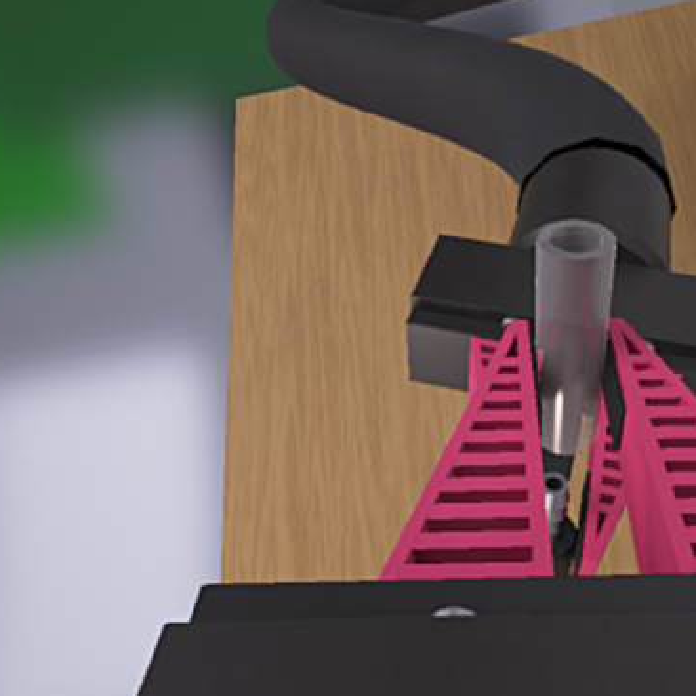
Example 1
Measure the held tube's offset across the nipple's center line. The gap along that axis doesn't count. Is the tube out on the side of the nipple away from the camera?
No
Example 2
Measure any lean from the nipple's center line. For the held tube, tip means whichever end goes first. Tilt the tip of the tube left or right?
Left
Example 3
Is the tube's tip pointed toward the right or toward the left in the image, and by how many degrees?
Toward the right, 4°
